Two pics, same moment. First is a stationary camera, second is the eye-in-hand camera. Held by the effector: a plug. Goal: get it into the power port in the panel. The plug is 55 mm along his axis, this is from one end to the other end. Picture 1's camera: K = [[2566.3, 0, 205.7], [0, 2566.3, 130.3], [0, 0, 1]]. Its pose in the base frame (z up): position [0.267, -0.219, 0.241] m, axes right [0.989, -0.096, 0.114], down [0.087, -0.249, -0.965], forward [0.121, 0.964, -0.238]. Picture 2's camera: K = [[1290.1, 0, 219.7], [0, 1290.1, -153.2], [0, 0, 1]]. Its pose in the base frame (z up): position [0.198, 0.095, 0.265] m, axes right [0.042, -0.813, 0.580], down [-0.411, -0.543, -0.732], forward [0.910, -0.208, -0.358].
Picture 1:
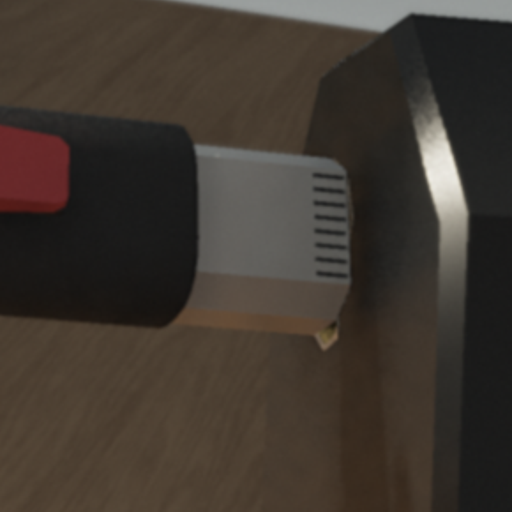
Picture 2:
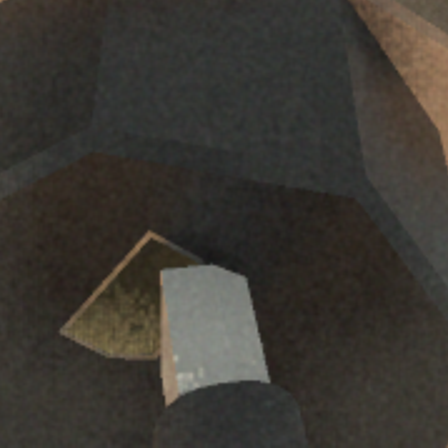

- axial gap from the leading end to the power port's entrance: 2 mm
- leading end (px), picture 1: (331, 241)

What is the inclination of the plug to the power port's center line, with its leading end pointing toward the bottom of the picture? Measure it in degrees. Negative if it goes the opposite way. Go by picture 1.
+1

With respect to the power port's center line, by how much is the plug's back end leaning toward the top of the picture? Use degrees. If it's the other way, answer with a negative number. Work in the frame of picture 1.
+1

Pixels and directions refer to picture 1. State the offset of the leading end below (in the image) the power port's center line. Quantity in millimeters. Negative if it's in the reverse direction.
-2

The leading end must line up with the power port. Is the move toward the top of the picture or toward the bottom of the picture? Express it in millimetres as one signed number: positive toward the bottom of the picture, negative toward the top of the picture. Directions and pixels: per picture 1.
+2
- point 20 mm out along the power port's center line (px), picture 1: (148, 248)
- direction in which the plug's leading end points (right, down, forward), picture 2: [-0.15, -0.46, 0.87]
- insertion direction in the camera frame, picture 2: [0.00, -0.44, 0.90]
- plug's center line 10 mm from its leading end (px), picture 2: (215, 388)
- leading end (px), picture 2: (202, 318)
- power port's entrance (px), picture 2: (145, 304)
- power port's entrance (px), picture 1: (333, 260)
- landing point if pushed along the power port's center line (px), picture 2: (203, 306)
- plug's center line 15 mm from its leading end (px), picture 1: (195, 228)

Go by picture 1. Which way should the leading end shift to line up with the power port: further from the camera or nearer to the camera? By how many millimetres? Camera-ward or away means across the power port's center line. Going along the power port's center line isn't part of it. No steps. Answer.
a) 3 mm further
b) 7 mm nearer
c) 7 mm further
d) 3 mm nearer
c

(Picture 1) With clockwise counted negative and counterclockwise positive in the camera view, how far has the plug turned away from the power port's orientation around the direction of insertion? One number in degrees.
+35°
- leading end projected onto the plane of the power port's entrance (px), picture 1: (349, 242)

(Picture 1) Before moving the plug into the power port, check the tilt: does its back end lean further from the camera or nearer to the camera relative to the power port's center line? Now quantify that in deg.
nearer, 9 degrees

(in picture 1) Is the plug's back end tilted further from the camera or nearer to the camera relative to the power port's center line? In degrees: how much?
nearer, 9 degrees

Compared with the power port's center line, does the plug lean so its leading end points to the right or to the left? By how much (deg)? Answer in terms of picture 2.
left, 9 degrees

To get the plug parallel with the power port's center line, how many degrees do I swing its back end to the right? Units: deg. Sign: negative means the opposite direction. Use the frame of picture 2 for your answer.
-9
